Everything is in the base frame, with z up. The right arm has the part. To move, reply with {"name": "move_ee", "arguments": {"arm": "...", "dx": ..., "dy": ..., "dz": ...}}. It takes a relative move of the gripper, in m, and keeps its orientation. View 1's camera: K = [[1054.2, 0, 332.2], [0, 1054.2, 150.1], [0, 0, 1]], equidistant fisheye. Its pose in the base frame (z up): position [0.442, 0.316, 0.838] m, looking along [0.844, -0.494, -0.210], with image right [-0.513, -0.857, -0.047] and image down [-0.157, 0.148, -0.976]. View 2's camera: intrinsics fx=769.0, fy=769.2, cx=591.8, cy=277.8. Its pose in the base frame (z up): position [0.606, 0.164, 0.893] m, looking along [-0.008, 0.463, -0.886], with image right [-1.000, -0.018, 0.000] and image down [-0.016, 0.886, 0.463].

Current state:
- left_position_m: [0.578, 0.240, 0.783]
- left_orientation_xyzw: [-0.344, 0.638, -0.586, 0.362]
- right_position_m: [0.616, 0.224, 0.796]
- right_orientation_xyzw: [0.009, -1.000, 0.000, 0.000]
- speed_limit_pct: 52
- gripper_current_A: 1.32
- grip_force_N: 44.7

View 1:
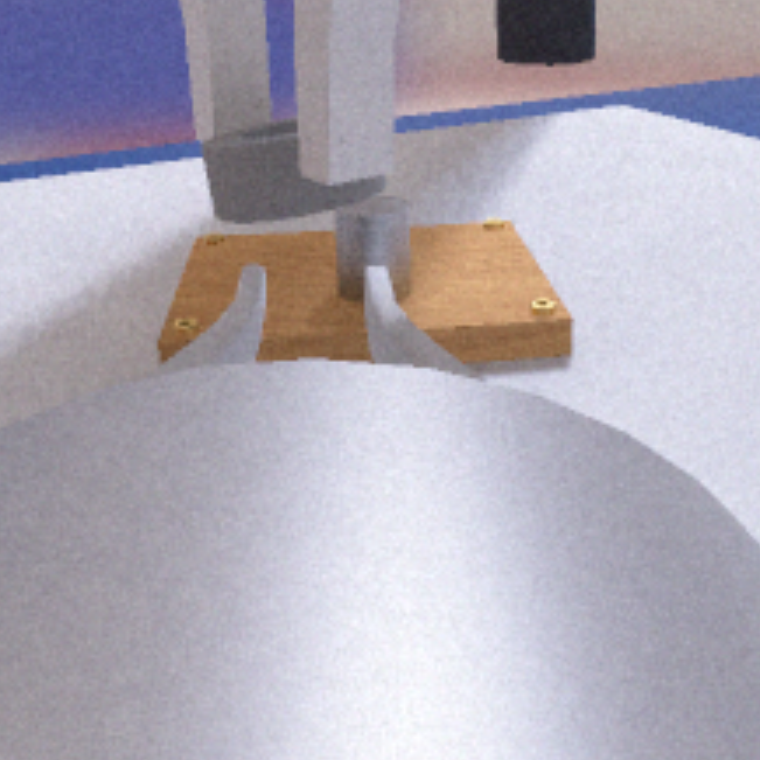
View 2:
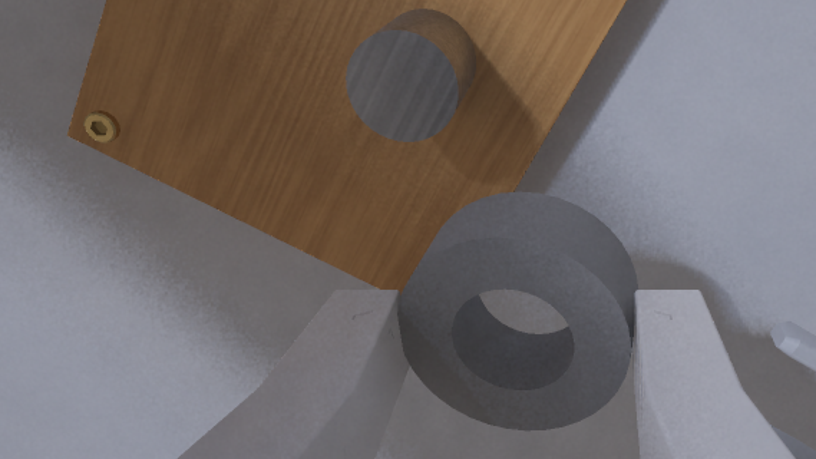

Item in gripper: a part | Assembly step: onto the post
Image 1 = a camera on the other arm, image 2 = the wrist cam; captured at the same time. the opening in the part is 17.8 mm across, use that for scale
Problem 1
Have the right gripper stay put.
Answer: {"name": "move_ee", "arguments": {"arm": "right", "dx": 0.000, "dy": 0.000, "dz": 0.000}}
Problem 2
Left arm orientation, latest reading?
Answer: [-0.344, 0.638, -0.586, 0.362]
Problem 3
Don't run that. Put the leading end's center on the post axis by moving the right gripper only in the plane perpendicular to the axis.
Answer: {"name": "move_ee", "arguments": {"arm": "right", "dx": 0.020, "dy": -0.029, "dz": 0.000}}
